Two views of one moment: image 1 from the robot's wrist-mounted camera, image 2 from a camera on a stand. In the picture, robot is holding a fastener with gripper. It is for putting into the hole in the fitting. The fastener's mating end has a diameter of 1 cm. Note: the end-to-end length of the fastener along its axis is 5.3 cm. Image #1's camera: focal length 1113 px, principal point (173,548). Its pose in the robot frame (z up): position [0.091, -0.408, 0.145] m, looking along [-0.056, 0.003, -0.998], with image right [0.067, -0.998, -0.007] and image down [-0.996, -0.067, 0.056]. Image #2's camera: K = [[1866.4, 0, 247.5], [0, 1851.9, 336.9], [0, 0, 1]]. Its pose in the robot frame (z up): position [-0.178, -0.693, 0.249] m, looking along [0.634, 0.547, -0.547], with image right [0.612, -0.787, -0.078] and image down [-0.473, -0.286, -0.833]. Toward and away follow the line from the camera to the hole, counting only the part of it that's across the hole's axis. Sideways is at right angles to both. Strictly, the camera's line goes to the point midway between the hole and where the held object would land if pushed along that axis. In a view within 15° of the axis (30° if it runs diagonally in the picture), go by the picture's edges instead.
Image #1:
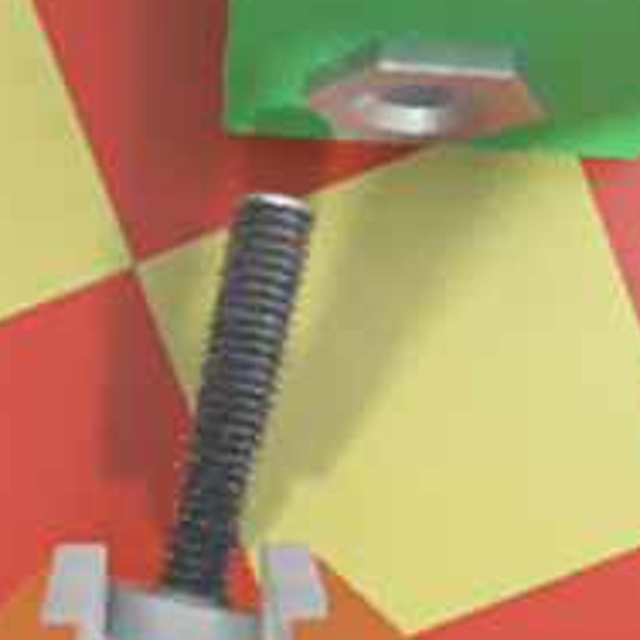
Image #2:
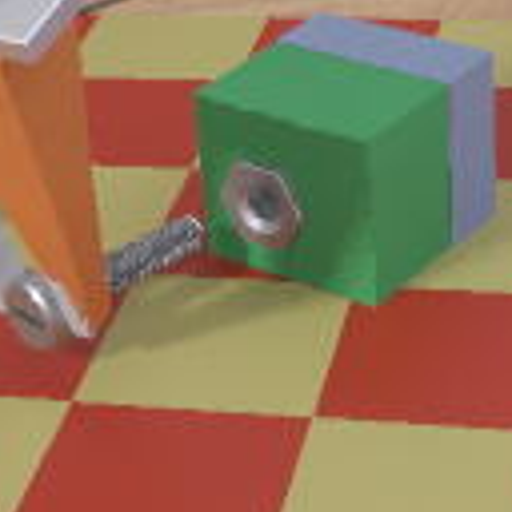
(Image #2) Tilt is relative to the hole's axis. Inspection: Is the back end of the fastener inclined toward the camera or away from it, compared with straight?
The back end is inclined 6° away from the camera.
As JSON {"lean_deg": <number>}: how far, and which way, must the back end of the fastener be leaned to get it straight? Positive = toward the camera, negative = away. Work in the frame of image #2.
{"lean_deg": 6}
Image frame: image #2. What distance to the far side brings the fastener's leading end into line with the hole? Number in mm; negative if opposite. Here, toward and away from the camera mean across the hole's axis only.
-15.1
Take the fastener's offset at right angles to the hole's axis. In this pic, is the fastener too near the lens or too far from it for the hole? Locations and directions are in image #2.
Too far
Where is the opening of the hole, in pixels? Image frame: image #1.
(421,110)
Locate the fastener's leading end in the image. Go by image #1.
(276,205)
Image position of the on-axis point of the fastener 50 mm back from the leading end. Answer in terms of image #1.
(183,630)
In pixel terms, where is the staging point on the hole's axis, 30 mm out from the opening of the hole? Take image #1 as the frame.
(399,388)
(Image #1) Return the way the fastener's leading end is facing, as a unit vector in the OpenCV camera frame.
[0.21, -0.98, -0.04]
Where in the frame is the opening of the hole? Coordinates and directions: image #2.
(259,207)
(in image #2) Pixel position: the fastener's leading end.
(192,231)
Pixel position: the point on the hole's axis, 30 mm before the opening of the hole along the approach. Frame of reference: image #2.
(182,261)
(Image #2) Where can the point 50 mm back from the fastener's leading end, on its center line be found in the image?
(36,312)
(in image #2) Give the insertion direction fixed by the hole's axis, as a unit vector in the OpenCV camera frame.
[0.61, -0.47, 0.63]
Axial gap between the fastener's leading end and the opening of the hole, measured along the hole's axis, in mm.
9.6 mm
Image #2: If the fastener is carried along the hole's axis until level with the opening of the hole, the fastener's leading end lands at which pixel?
(216,215)
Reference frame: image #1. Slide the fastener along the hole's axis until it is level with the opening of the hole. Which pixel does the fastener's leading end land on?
(282,120)
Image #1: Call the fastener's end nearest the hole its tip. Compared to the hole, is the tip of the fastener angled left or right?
Right.
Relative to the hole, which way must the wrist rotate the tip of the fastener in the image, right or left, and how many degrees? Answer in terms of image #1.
Left, 8 degrees
